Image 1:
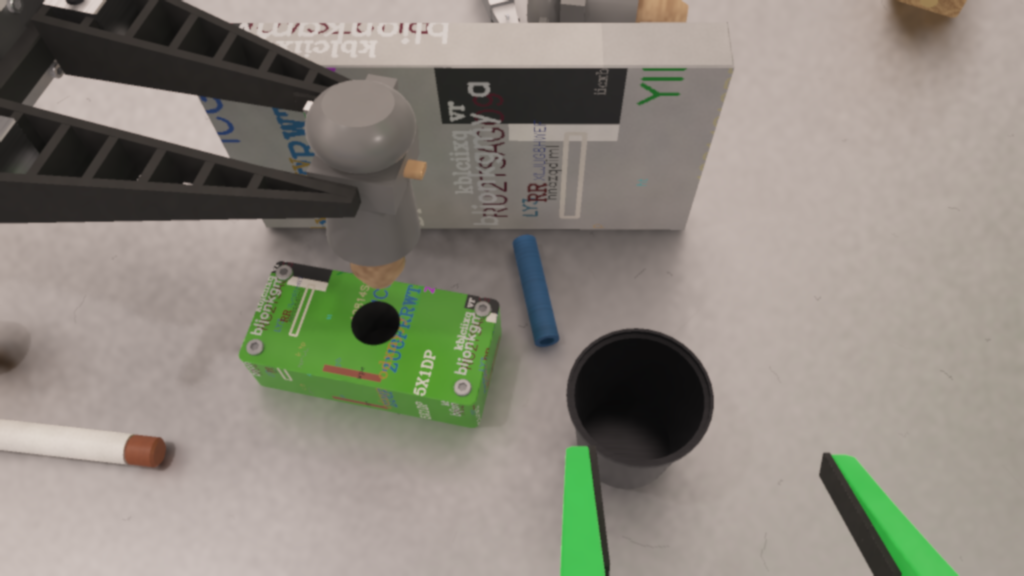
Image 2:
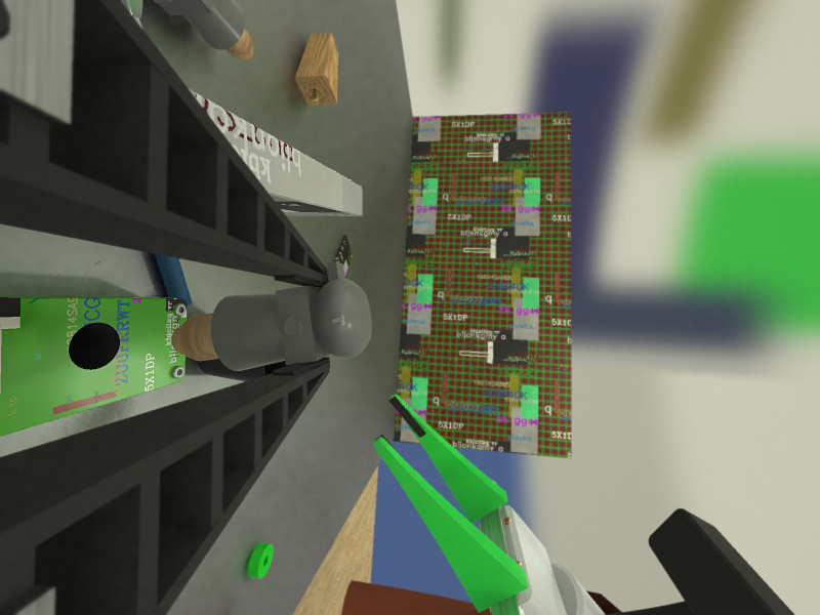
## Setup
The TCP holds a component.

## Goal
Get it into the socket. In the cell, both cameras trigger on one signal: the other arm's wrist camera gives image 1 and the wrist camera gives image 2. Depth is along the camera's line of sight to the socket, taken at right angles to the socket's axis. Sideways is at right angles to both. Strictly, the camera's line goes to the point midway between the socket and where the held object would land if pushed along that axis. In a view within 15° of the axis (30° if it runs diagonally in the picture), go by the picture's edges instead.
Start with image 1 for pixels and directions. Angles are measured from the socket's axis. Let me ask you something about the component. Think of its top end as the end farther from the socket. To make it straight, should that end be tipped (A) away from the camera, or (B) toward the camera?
B
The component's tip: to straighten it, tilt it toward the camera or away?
Away, by 8°.
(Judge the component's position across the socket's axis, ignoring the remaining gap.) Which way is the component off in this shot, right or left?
It's off to the right.
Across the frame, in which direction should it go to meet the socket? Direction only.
left
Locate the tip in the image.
(379, 276)
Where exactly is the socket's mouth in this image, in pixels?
(375, 322)
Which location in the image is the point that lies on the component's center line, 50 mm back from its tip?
(365, 164)
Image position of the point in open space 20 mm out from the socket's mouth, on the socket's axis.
(365, 297)
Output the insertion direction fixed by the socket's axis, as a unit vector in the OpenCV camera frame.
[0.02, 0.47, 0.88]
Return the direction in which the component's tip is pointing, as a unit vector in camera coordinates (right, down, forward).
[-0.05, 0.61, 0.79]
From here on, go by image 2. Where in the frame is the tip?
(182, 340)
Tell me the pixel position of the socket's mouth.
(96, 345)
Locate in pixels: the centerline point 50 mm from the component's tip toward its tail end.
(308, 323)
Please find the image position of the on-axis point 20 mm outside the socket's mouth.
(143, 349)
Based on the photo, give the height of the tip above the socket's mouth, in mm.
30.6 mm
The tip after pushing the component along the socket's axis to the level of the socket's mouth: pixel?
(112, 335)
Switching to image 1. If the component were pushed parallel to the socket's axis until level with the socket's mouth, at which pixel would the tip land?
(393, 318)
